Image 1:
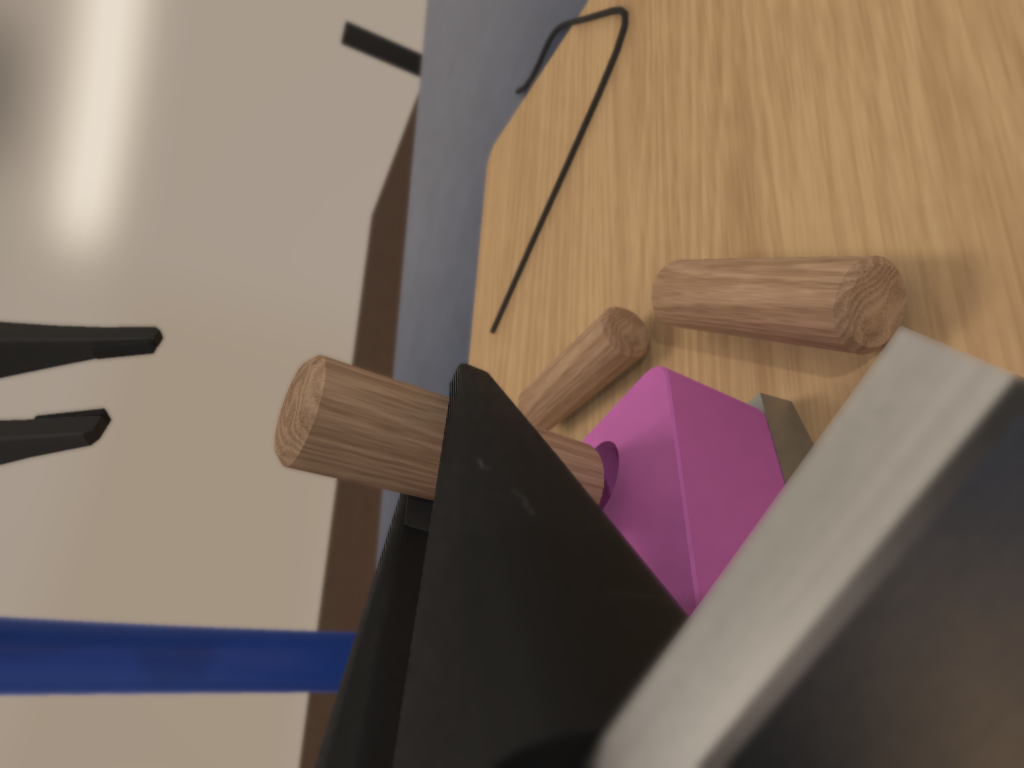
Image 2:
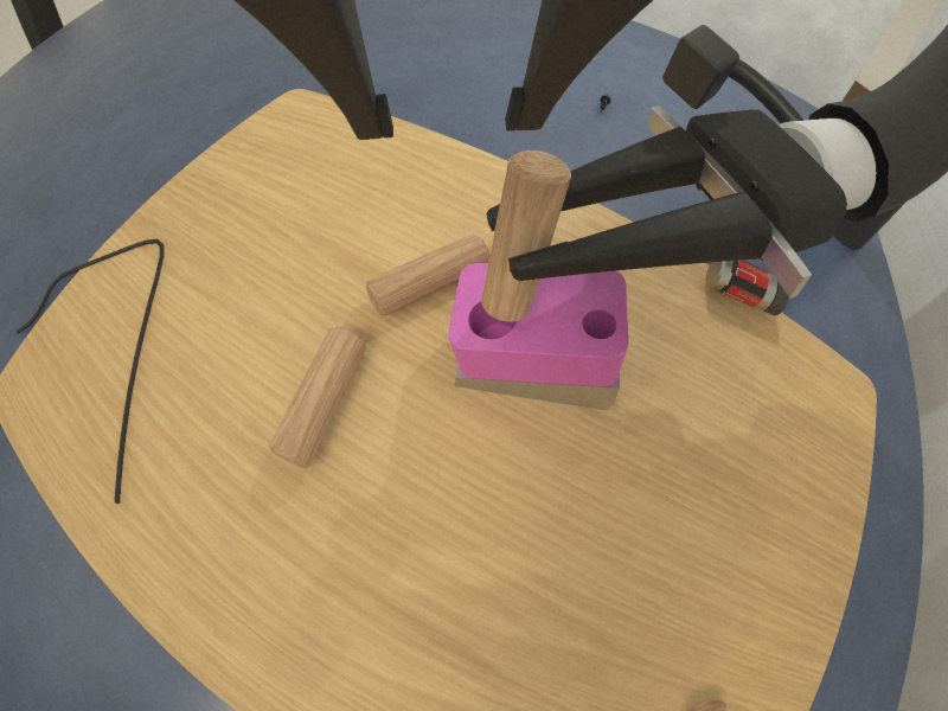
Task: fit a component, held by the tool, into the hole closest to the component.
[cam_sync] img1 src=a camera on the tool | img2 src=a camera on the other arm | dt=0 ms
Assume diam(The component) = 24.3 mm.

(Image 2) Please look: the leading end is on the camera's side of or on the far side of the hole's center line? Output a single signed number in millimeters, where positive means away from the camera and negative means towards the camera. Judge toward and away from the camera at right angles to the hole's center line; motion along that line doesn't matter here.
1.2
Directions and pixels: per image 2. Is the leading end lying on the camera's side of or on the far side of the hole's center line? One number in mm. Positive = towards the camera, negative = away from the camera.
-1.2
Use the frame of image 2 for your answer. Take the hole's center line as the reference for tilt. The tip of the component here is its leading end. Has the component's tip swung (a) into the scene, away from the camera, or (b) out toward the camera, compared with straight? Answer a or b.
b
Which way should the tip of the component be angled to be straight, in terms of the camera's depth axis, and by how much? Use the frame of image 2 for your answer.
Away from the camera, 7.2°
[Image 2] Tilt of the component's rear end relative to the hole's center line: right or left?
right
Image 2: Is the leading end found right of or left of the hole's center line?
right
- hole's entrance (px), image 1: [595, 480]
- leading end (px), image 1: [578, 486]
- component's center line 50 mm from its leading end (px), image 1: [418, 442]
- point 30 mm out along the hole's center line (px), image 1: [502, 445]
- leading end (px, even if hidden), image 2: [505, 305]
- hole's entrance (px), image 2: [492, 318]
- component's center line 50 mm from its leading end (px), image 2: [526, 223]
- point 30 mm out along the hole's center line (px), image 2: [485, 281]
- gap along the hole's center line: 7.5 mm
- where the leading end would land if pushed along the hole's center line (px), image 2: [506, 313]
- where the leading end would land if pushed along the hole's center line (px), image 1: [601, 495]
